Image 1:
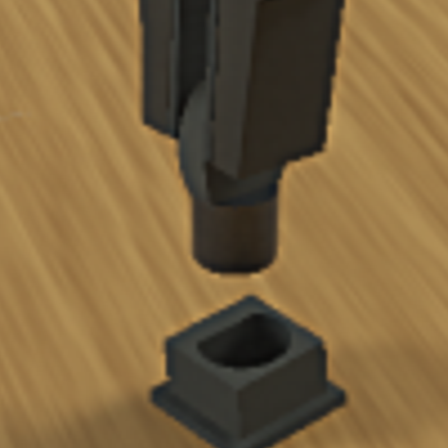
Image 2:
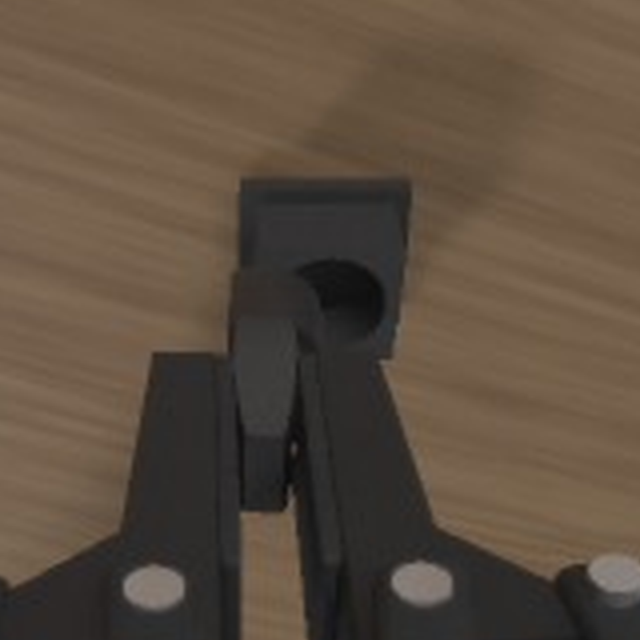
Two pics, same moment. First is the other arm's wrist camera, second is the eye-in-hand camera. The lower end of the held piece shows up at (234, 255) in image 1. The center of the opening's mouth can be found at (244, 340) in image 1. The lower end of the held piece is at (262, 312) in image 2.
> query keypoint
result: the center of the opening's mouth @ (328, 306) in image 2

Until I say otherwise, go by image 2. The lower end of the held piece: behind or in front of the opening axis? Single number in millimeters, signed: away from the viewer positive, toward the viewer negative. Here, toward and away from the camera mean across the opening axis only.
-6.5
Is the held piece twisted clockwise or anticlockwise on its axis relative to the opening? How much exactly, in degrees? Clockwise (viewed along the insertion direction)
0 degrees
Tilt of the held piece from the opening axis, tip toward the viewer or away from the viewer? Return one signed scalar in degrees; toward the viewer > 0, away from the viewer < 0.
-6
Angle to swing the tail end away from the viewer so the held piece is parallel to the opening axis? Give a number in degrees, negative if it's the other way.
6
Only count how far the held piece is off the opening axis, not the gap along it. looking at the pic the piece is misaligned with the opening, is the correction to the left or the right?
to the right
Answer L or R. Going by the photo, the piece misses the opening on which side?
L
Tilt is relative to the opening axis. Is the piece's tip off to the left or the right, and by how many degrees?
The right, 2°
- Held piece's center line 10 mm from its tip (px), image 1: (234, 195)
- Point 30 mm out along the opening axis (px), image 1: (232, 164)
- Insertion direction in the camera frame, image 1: [-0.02, 0.81, 0.58]
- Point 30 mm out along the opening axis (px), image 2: (350, 487)
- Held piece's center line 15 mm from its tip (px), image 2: (263, 391)
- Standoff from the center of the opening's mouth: 8.2 mm
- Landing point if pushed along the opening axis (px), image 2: (259, 268)
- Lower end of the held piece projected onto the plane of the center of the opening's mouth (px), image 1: (238, 301)
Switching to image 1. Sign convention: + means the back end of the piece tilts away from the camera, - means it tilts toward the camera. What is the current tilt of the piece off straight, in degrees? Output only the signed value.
+5
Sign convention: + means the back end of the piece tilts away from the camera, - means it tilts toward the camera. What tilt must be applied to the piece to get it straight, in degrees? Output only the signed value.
-5
